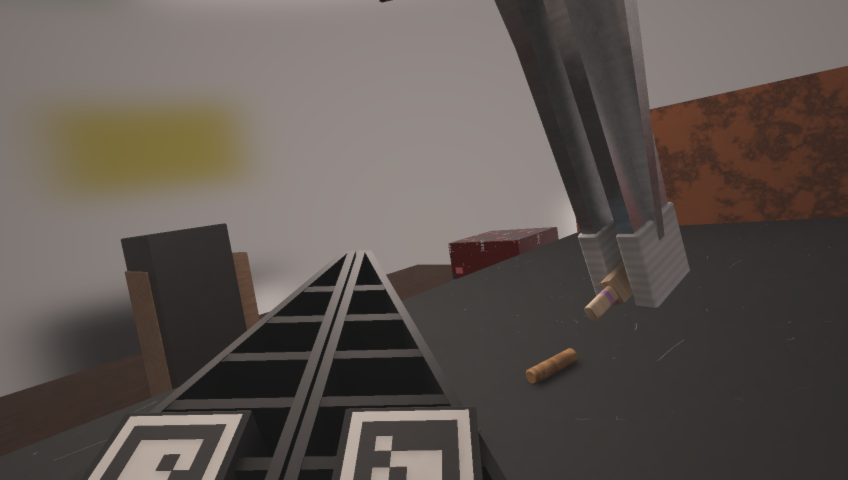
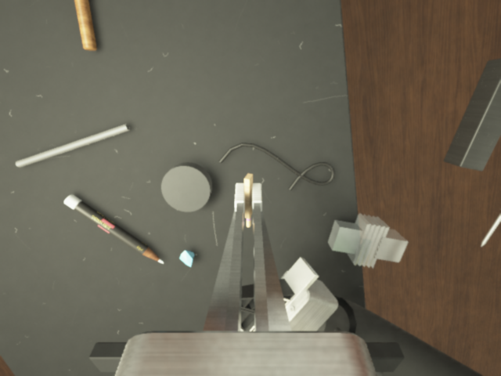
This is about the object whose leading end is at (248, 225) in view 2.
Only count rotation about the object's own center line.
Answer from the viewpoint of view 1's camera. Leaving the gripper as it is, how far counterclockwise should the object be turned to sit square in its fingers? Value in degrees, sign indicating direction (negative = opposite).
-20

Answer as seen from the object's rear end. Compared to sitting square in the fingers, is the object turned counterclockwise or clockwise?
clockwise
